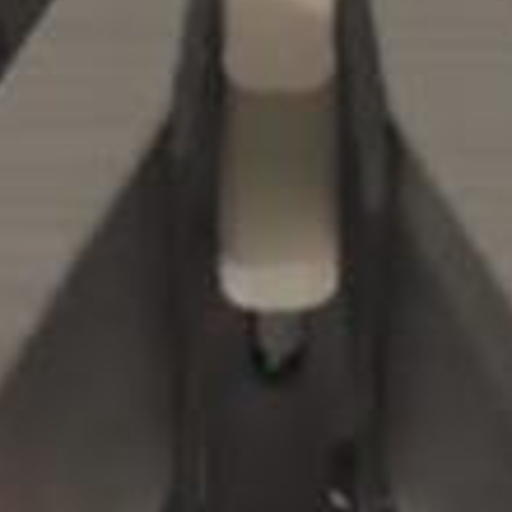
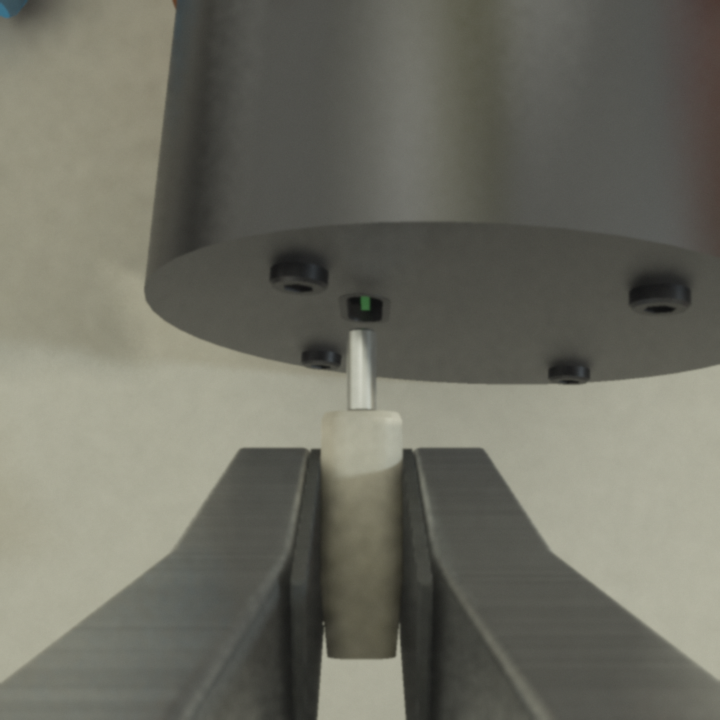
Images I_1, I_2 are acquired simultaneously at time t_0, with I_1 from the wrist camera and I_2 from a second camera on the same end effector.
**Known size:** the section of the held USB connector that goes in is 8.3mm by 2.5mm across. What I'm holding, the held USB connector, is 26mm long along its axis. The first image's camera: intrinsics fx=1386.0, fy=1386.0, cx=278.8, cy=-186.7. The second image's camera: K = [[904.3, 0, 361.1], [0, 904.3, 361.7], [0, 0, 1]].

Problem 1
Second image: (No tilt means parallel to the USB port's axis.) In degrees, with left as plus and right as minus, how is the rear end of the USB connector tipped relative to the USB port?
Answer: -3.6°

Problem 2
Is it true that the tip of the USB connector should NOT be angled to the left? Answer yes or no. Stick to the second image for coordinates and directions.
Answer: yes

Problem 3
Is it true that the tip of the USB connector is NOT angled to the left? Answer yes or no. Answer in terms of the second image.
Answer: no
